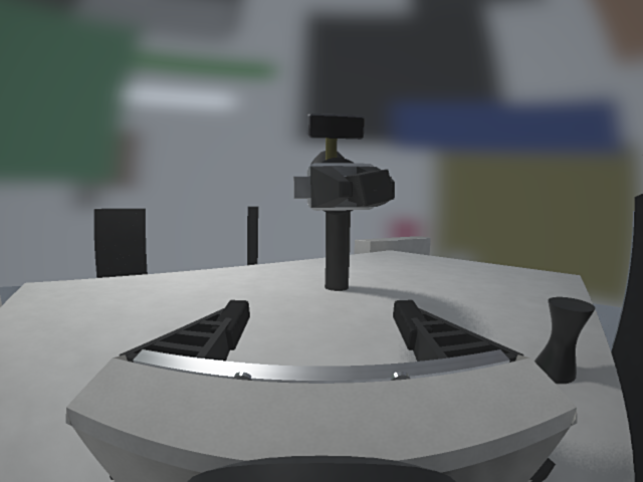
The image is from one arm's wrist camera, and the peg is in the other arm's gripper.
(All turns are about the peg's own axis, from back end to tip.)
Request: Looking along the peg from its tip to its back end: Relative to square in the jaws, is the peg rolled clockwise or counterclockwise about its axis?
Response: Counterclockwise
